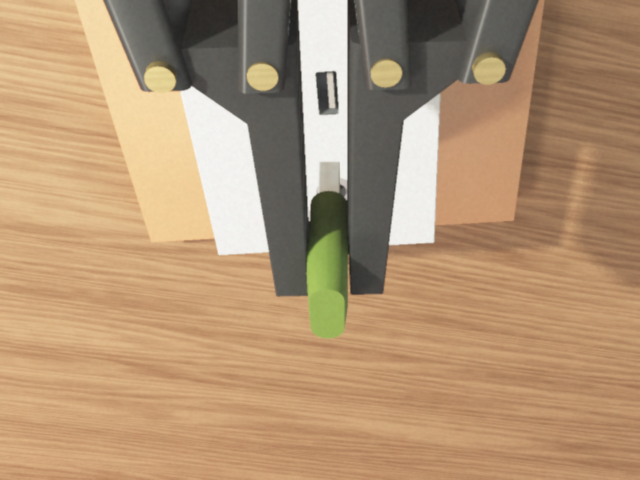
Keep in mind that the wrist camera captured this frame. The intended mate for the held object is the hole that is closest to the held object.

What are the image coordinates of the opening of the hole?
(327, 93)
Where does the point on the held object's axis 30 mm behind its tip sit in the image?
(327, 283)
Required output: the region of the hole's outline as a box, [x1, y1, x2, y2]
[314, 70, 339, 115]
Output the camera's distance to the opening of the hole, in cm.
19.2 cm
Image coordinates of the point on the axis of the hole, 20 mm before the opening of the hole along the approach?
(328, 143)
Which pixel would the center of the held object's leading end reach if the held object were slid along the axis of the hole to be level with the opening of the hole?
(327, 101)
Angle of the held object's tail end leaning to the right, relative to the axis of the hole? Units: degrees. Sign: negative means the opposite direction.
-2
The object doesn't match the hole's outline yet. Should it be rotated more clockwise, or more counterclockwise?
It should be rotated more counterclockwise.
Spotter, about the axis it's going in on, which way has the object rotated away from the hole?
Clockwise
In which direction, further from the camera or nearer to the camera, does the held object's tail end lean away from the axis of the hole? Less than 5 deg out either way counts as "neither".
neither
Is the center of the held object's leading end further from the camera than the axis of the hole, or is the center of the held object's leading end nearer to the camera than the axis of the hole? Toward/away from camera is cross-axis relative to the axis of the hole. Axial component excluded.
Further
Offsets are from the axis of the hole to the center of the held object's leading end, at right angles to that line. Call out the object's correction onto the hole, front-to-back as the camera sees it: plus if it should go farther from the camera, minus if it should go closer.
-2.2 mm
